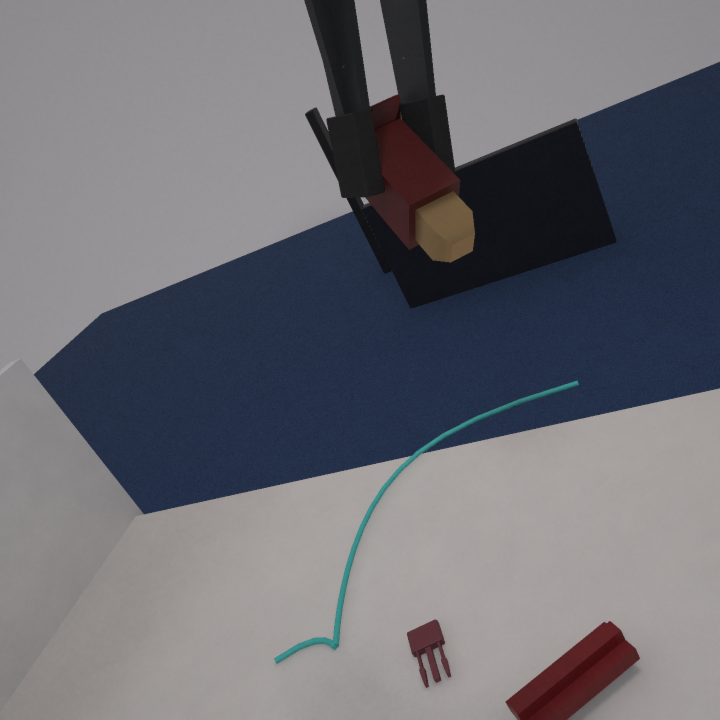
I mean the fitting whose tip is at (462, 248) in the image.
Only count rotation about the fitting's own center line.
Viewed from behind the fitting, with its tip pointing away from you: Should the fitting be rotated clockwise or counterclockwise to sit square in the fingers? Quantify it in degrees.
17° counterclockwise

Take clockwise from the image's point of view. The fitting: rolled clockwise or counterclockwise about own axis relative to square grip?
Counterclockwise

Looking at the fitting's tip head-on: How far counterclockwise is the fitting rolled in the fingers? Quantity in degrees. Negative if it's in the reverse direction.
17
